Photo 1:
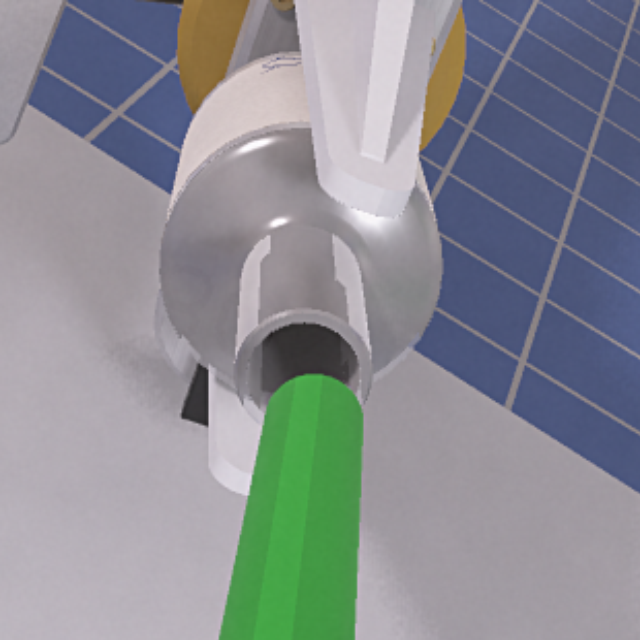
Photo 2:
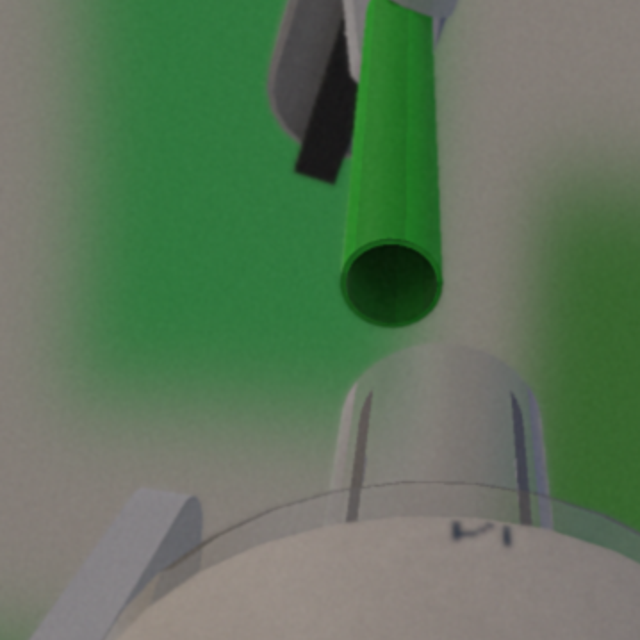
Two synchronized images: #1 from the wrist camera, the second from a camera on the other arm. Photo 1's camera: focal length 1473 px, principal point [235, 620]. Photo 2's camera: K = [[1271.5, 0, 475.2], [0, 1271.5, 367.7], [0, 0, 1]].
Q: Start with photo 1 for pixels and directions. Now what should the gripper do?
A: Tilt the grasped tube's rear end 3.4° right and 3.8° to the far side, pivoting on its leading end. Shift the grasped tube 5 mm to the far side. Then guide it straight in.
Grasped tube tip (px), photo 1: [314, 421]
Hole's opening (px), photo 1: [303, 376]
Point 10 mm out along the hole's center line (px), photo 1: [304, 412]
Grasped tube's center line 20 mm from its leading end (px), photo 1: [303, 503]
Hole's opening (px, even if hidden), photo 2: [441, 429]
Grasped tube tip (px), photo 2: [391, 284]
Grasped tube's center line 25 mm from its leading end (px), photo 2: [394, 173]
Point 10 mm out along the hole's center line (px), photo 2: [442, 369]
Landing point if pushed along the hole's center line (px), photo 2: [377, 412]
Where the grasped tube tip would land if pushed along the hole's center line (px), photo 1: [310, 333]
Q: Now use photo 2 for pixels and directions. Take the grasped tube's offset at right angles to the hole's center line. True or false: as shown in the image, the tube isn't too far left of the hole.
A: False
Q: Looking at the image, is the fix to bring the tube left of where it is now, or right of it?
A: The fix is to bring it right.
